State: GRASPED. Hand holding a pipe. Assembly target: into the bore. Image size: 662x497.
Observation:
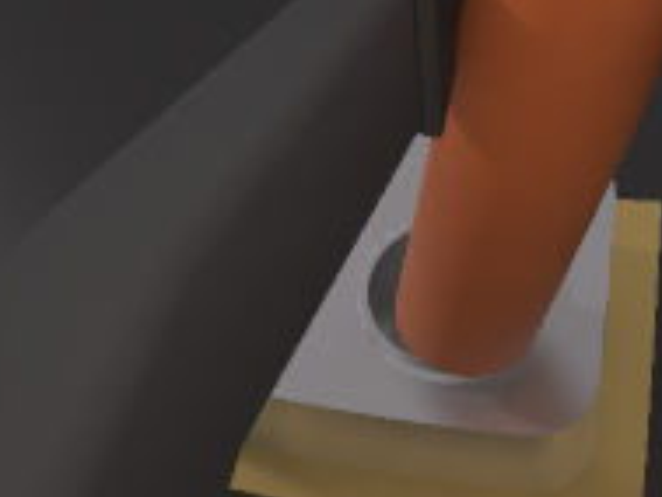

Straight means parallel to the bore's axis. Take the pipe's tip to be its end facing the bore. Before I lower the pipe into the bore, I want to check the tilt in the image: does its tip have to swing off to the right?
Yes

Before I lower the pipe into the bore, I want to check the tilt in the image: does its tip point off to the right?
No

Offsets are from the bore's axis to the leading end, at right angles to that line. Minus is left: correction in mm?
-2.1 mm

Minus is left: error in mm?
2.1 mm

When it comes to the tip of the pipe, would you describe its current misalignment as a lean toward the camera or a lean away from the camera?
Away

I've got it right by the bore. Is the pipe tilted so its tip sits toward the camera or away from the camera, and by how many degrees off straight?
Tip away from the camera, 3.4°

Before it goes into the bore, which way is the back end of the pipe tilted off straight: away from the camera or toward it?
The back end is tilted 3.4° toward the camera.

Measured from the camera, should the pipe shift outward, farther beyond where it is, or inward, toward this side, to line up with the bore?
Outward

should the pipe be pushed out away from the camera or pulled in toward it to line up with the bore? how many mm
pushed out away from the camera, 7.9 mm

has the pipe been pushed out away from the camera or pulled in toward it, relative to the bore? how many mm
pulled in toward the camera, 7.9 mm
